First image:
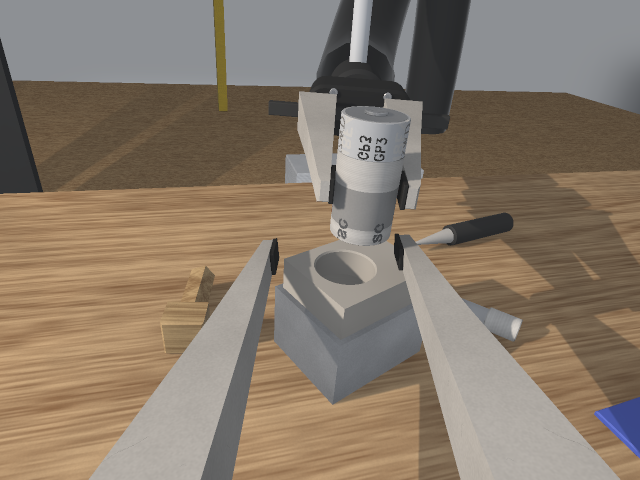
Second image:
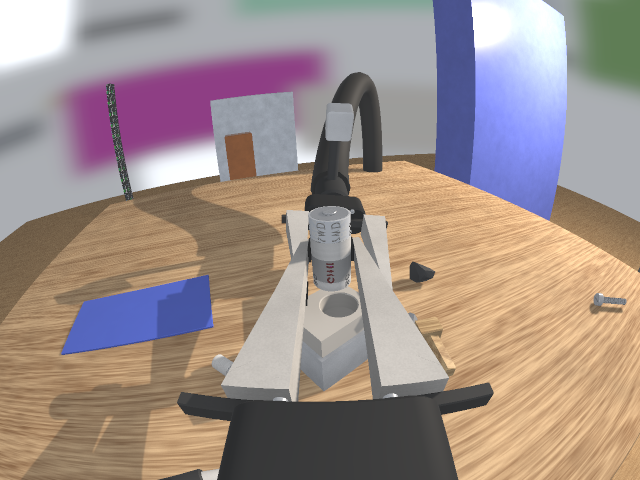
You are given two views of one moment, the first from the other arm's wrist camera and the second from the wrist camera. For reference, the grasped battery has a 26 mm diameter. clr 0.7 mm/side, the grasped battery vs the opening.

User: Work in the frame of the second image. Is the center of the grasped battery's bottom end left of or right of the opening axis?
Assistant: Left
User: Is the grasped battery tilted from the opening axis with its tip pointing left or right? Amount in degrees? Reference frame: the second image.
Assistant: 0°
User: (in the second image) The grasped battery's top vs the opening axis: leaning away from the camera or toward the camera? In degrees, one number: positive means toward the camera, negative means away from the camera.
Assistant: 0
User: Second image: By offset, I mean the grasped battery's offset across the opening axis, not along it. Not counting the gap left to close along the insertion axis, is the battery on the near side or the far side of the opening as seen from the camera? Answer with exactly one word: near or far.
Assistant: far
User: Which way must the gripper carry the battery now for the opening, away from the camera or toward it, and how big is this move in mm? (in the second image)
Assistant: Toward the camera, 1.9 mm.
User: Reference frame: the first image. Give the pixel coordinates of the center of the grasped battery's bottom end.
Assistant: (359, 231)
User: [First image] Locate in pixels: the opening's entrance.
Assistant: (345, 266)
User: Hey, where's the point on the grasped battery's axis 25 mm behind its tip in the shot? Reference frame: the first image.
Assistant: (367, 176)
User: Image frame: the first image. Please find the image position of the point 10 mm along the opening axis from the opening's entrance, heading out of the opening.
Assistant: (347, 247)
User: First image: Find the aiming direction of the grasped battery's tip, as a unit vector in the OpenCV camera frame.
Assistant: [-0.08, 0.86, 0.50]
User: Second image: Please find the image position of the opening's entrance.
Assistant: (338, 304)
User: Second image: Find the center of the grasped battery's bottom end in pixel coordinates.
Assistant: (332, 280)
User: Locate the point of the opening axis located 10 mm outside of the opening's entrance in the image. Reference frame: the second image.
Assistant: (338, 293)
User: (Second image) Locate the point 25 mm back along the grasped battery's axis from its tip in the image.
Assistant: (330, 248)
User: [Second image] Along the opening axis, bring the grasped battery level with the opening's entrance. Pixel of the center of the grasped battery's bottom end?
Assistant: (332, 302)
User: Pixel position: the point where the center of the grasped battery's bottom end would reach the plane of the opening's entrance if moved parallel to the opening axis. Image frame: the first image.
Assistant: (354, 269)
